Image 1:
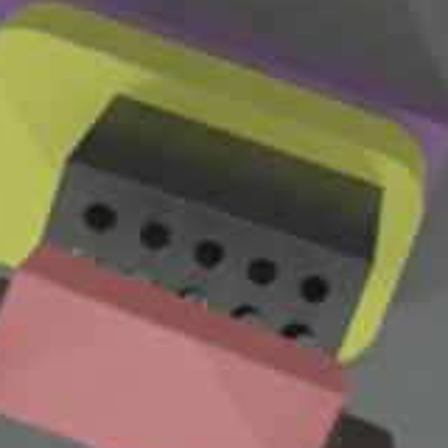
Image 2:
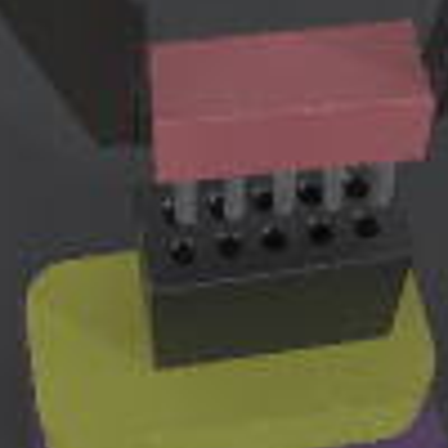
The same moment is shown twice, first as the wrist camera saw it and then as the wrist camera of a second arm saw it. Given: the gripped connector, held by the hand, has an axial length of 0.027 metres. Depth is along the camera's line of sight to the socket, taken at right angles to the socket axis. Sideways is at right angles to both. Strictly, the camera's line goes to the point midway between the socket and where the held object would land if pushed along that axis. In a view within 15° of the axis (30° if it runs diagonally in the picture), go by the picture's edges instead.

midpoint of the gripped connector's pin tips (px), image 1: (184, 328)
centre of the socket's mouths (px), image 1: (199, 279)
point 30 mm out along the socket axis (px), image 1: (160, 376)
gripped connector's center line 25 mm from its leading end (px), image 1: (159, 391)
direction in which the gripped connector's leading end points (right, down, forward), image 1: [-0.13, -0.19, 0.97]
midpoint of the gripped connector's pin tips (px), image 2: (279, 190)
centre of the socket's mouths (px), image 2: (270, 219)
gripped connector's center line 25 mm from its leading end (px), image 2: (284, 82)
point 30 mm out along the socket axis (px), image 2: (280, 120)
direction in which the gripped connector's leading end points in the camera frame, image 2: [0.08, 0.61, 0.79]
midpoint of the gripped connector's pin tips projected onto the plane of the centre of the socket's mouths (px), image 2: (275, 227)
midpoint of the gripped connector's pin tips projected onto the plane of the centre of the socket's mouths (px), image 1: (198, 291)
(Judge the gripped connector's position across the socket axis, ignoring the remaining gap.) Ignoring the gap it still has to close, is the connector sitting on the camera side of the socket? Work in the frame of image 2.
Yes
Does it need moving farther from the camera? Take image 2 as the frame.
Yes.
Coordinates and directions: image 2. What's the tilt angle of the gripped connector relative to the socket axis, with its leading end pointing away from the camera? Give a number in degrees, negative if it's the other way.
-9
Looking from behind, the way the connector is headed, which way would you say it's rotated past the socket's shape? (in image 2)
Clockwise.
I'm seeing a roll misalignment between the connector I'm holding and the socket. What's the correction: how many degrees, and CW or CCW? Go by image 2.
4° CCW
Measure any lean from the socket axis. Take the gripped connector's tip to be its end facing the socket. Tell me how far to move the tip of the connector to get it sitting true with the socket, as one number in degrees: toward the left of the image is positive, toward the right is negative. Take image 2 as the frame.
2°
